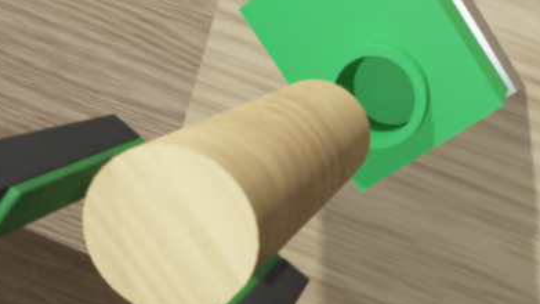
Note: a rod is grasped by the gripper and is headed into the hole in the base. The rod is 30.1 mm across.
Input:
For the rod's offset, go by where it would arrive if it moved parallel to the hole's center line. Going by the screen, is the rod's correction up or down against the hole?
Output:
The correction is down on the screen.
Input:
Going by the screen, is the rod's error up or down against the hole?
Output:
The error is up on the screen.
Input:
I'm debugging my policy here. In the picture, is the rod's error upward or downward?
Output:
Upward
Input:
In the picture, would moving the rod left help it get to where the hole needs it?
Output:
Yes
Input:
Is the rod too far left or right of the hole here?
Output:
right
